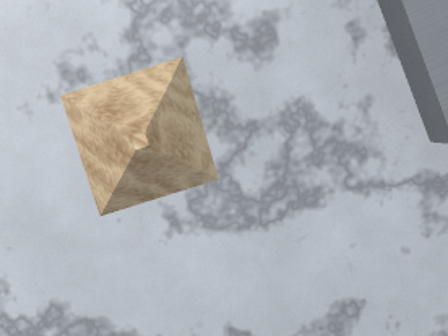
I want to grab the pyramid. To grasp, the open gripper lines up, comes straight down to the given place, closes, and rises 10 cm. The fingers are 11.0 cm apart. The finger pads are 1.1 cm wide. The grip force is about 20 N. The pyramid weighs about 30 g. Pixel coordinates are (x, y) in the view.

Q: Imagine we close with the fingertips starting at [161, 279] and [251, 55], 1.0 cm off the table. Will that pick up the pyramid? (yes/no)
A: no
